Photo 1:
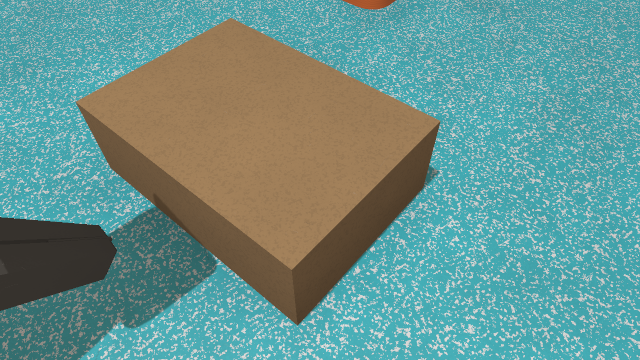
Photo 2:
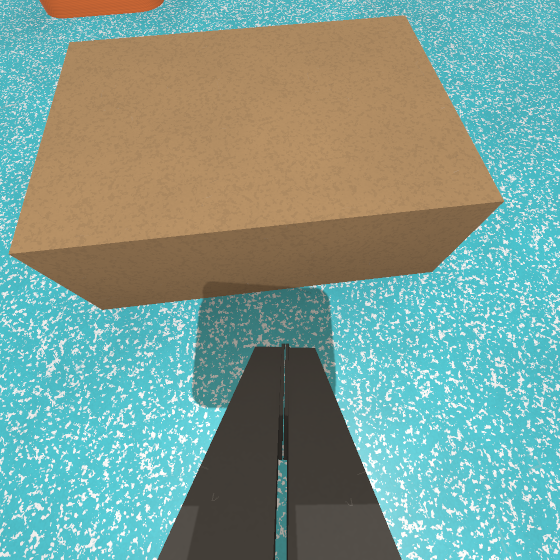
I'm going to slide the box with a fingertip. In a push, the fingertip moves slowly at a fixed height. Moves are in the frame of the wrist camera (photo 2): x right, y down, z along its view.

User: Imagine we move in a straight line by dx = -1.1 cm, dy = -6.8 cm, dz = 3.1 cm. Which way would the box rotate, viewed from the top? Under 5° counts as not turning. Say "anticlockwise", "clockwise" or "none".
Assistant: none

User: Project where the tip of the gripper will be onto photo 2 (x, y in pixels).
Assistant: (256, 166)

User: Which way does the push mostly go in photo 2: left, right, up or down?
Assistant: up

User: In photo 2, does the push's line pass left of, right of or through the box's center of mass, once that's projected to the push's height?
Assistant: Through it
